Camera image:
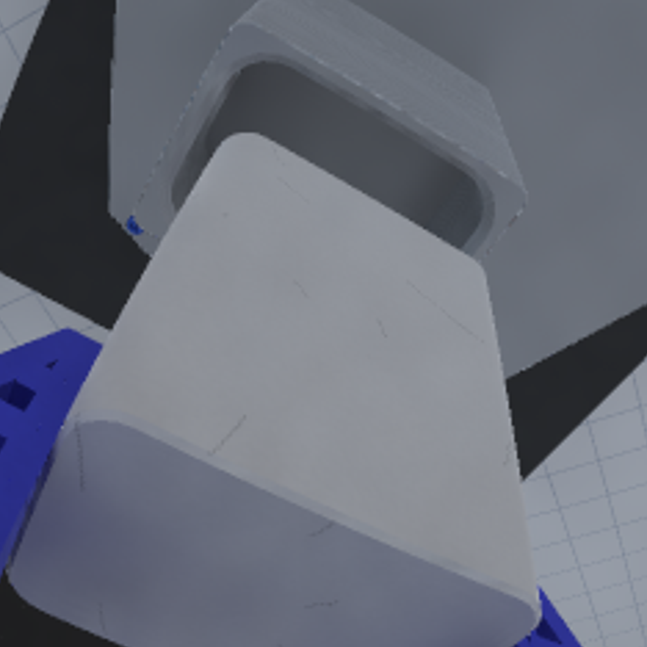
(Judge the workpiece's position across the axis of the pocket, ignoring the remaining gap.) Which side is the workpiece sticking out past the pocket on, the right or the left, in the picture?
right
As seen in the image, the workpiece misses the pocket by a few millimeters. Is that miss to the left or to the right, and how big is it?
To the right, 1.5 mm
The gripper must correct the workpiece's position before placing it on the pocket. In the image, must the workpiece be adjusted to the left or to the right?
To the left
